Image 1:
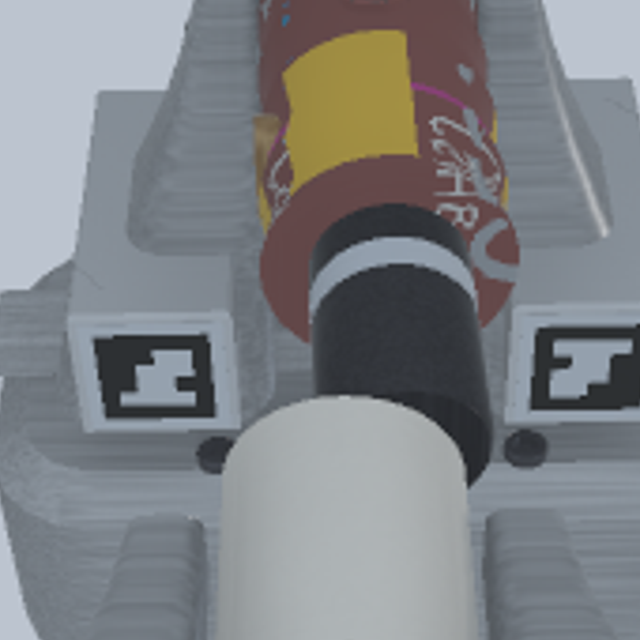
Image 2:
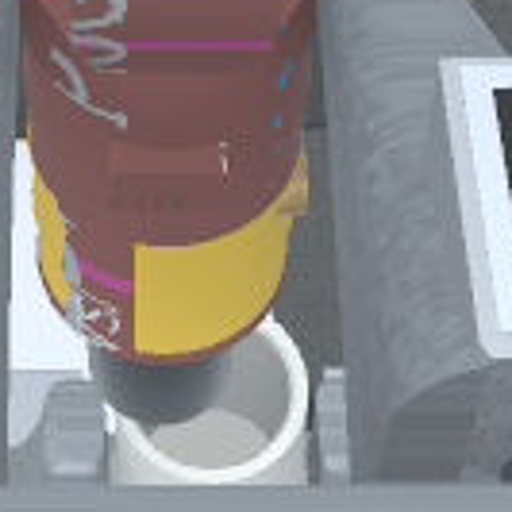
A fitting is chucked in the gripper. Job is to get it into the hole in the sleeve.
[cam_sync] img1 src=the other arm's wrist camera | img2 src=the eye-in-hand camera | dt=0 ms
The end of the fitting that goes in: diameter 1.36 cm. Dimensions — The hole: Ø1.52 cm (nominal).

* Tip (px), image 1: (406, 453)
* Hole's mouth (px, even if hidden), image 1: (343, 483)
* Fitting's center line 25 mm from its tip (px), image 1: (387, 241)
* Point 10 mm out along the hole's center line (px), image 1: (342, 391)
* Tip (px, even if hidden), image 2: (159, 360)
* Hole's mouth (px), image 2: (209, 386)
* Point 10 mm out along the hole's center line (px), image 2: (210, 336)
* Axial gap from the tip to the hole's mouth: 1 mm
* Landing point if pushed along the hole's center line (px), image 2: (159, 364)
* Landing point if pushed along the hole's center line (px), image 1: (406, 461)

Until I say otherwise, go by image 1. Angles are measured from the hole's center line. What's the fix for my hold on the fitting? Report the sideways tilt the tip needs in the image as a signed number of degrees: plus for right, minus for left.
-1.5°

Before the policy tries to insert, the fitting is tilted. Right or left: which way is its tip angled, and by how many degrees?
Right, 1.5 degrees

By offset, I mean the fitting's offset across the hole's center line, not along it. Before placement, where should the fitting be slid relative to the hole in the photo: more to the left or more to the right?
It should be slid more to the left.

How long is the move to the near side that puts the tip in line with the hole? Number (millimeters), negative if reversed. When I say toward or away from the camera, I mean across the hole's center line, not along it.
-2
